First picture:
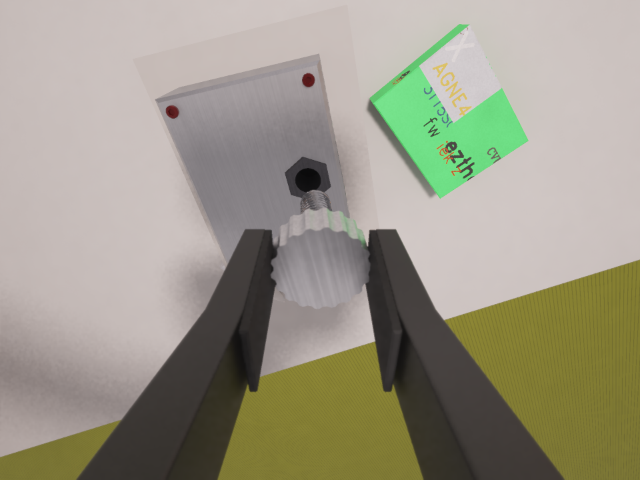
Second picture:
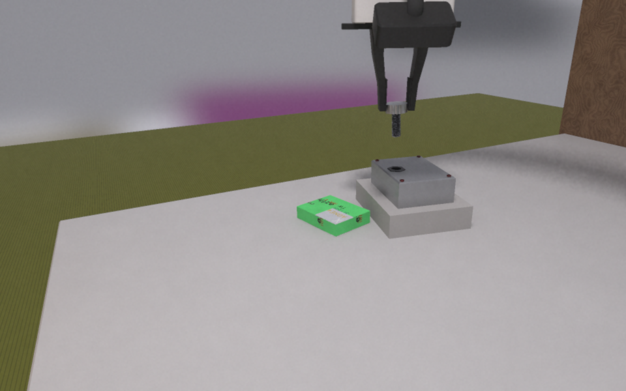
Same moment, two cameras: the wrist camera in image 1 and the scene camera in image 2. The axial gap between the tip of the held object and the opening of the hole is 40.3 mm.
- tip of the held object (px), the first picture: (315, 203)
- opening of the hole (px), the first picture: (308, 180)
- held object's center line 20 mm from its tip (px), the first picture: (318, 236)
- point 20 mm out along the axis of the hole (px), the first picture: (307, 200)
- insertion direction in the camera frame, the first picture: [-0.01, -0.53, 0.85]
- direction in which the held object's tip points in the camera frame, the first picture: [-0.05, -0.53, 0.84]
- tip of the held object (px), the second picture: (396, 136)
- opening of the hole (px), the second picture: (396, 168)
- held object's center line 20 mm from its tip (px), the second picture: (396, 117)
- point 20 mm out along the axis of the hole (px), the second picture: (397, 151)
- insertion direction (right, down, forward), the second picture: [0.03, 0.93, 0.36]
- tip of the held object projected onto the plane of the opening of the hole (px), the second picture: (394, 170)
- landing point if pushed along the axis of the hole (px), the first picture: (315, 160)
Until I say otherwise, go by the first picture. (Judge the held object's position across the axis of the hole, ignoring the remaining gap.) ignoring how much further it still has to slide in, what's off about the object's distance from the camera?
it's too close
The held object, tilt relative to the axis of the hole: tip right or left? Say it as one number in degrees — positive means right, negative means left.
-3
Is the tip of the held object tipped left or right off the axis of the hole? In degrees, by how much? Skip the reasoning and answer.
3 deg left
